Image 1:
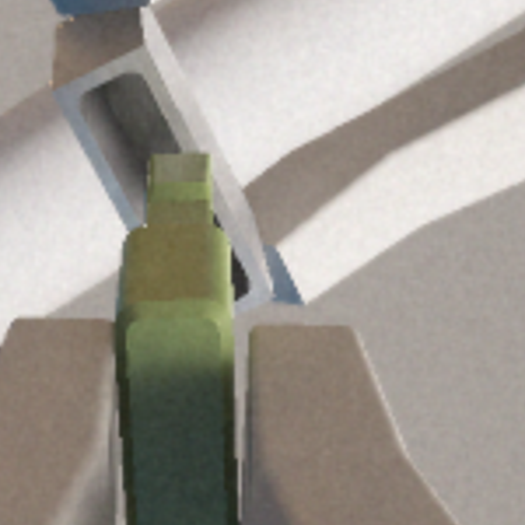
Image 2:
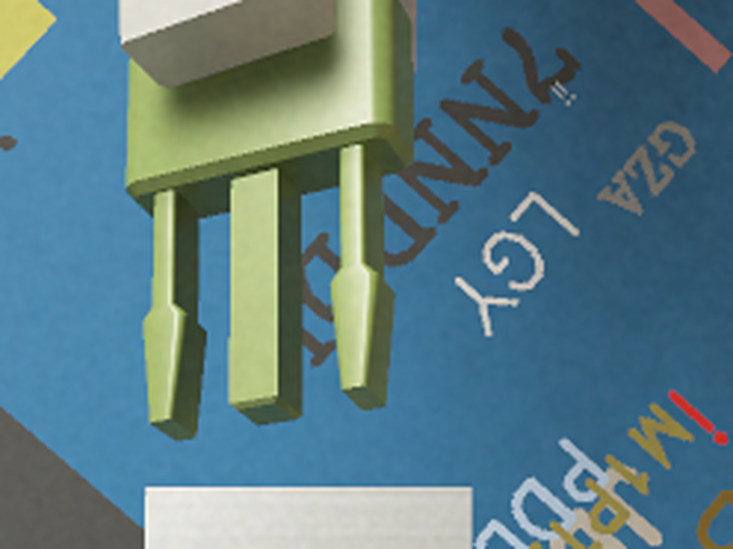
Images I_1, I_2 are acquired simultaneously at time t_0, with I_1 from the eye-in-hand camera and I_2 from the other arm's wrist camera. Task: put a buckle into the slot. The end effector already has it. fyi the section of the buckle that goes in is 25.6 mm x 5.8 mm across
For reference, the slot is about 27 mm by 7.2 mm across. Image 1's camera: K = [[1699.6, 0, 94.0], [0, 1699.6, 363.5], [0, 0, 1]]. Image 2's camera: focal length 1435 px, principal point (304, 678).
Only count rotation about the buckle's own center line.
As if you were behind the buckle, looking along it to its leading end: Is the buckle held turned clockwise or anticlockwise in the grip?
Anticlockwise

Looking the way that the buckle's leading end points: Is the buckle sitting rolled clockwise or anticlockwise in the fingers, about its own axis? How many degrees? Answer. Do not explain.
Anticlockwise, 4°

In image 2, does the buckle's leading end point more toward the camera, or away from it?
Toward
